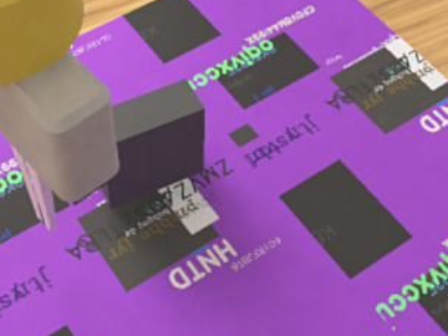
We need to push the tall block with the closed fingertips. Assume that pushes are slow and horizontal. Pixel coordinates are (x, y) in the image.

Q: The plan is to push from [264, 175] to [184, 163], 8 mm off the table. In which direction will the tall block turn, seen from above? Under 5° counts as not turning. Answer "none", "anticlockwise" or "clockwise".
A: anticlockwise
